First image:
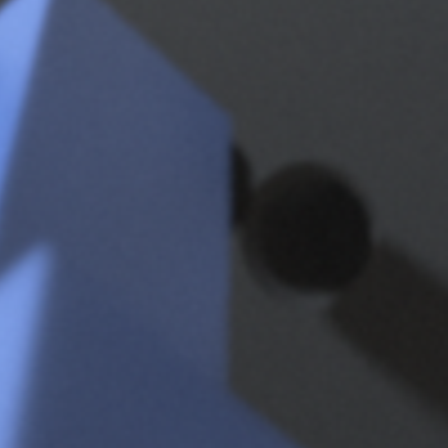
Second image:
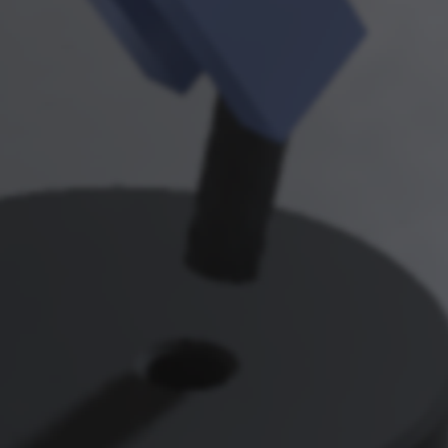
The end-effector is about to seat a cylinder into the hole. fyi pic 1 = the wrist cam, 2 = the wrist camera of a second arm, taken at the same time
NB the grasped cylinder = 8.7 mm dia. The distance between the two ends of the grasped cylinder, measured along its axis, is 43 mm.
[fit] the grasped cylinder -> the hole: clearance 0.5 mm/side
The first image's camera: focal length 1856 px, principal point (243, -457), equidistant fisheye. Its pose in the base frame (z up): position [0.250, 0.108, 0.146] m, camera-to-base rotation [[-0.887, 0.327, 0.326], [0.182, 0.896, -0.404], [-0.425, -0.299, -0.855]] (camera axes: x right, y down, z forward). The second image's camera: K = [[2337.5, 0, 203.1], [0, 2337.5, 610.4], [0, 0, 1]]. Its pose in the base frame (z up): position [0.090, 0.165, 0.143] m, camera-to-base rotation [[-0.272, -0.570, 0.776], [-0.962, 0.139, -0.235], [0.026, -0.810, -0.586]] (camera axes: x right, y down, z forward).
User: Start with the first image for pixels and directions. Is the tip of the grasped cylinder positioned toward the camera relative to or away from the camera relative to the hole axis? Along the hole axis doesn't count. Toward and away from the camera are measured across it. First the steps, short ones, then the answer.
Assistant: The first image: tip at (201, 189), hole at (309, 236)
The second image: tip at (220, 266), hole at (187, 364)
Let g be the gap along the axis, d the offset away from the first image's camera, and s the offset downward in the first image
s ≈ -4.0 mm
In the first image it looks 7.5 mm out along the axis: 0.39 g + 0.92 d + 0.03 s = 7.5
In the second image it looks 10.8 mm out along the axis: 0.87 g + 0.49 d - 0.07 s = 10.8
Solving: g = 9.8 mm, d = 4.1 mm
So: Away
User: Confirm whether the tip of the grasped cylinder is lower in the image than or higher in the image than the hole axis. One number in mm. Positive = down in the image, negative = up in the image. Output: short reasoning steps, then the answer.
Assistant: Tip at (201, 189), hole at (309, 236)
Gap along the axis ≈ 9.9 mm
Pushed straight in, it lands at (258, 188)
Its miss has a component of 51.0 px up in the image
Scale that way ≈ 12.72 px/mm
Offset = 51.0 / 12.72 = 4.0 mm
So: -4.0
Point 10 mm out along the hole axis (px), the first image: (254, 241)
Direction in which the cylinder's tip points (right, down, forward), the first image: [0.46, 0.45, 0.77]
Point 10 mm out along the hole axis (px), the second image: (189, 284)
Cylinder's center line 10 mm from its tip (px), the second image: (238, 182)
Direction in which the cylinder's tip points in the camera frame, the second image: [-0.19, 0.83, 0.52]
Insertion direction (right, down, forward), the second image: [-0.03, 0.81, 0.59]
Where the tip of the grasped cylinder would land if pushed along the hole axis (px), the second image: (218, 345)
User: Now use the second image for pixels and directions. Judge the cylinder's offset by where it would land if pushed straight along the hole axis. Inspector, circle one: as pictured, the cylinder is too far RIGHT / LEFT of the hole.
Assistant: Right
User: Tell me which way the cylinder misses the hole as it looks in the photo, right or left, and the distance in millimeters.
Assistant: Right, 3.4 millimeters
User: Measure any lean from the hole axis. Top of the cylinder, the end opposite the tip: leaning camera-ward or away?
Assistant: Away
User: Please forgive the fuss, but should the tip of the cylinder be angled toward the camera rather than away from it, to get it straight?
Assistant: No
